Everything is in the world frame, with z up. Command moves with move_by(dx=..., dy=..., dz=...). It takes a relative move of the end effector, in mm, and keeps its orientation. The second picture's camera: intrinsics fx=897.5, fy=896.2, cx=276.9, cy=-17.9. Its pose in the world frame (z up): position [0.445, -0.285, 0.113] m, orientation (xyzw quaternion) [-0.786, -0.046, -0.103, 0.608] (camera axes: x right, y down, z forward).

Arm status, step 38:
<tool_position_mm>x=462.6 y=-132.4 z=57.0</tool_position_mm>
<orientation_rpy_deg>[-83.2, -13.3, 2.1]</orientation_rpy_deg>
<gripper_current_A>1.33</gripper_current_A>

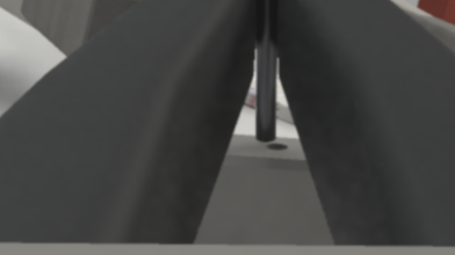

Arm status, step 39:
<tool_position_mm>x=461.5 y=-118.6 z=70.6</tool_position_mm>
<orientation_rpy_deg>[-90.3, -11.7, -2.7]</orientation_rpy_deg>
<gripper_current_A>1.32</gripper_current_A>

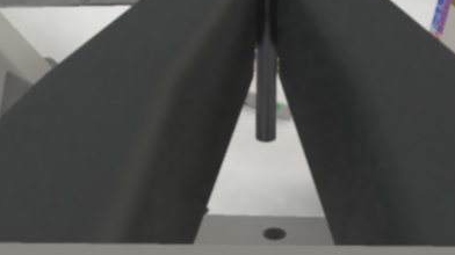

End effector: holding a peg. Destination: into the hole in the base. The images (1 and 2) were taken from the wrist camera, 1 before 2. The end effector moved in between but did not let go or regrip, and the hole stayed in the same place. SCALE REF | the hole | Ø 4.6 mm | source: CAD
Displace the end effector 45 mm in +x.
move_by(dx=45.0, dy=0.0, dz=0.0)
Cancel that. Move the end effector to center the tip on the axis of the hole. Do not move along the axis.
move_by(dx=1.3, dy=-9.7, dz=0.4)
